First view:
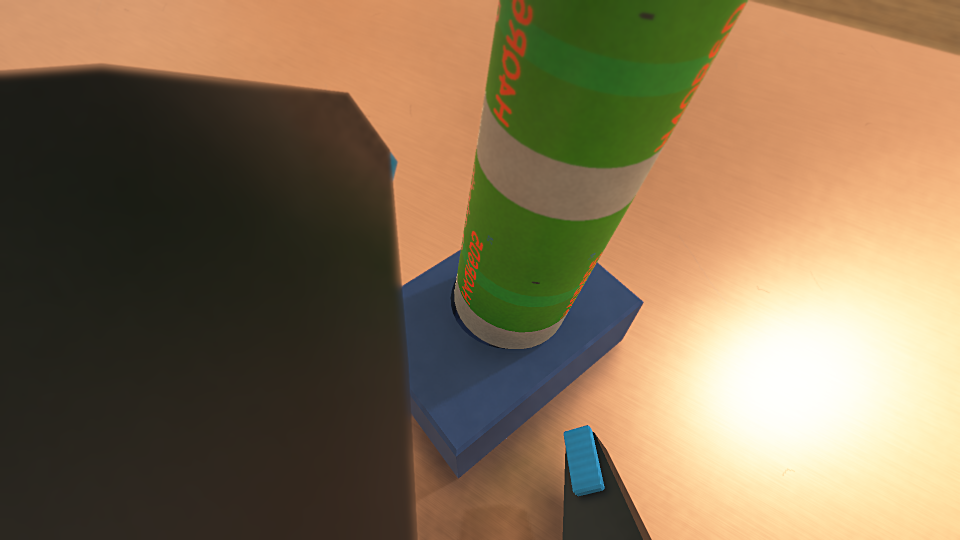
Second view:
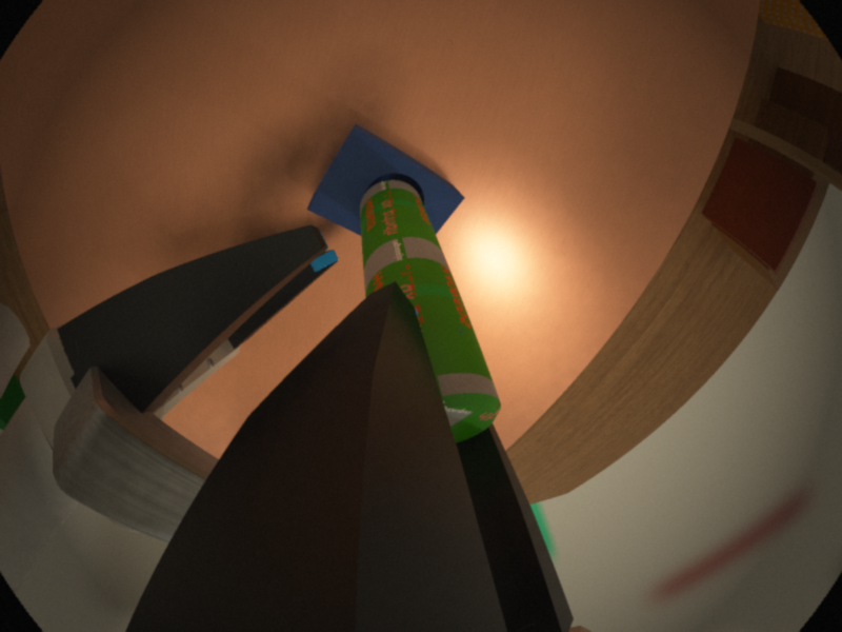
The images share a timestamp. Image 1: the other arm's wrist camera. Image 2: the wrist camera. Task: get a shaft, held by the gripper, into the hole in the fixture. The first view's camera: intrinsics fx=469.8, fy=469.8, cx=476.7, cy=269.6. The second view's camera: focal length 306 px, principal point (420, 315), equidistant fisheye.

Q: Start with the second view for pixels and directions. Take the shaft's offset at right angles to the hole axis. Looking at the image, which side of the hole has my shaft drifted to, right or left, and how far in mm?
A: Left, 2 mm
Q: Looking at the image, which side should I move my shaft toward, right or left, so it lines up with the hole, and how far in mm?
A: Right, 2 mm
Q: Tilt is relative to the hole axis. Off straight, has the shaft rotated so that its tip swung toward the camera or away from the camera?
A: Toward the camera
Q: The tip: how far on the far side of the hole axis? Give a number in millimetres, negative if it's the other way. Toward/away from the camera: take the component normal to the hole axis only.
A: 1
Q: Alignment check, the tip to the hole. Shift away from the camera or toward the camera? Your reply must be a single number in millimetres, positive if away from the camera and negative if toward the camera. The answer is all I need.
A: -1
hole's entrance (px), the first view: (505, 298)
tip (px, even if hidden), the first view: (509, 301)
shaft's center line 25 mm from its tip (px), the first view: (528, 246)
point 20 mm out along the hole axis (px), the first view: (510, 255)
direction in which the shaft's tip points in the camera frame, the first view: [-0.12, 0.56, 0.82]
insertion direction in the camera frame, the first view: [-0.01, 0.58, 0.82]
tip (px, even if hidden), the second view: (390, 206)
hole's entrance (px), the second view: (393, 202)
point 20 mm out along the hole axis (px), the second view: (398, 217)
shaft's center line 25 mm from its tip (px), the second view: (396, 232)
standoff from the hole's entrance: 2 mm
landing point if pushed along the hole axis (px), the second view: (390, 205)
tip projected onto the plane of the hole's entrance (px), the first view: (508, 305)
